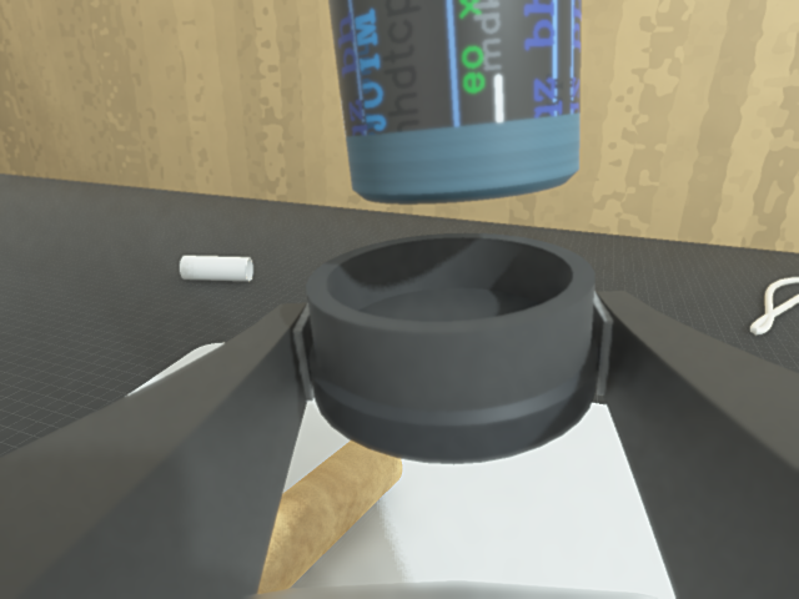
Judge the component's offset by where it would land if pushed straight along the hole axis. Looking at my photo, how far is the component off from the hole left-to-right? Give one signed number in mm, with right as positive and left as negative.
+3.6 mm
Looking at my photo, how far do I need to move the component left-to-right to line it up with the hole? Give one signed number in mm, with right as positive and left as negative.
-3.6 mm
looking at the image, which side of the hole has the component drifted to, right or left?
right
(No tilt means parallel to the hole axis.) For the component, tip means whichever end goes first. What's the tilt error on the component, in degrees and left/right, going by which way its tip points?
1.9° right
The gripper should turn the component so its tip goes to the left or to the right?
So the tip goes to the left.
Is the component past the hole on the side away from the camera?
Yes
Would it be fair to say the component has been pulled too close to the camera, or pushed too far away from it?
pushed
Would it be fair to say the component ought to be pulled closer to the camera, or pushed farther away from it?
pulled
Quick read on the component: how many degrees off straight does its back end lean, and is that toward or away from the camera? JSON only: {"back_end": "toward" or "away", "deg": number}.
{"back_end": "away", "deg": 3.6}
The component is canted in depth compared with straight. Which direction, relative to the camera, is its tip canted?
Toward the camera
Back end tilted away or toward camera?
away
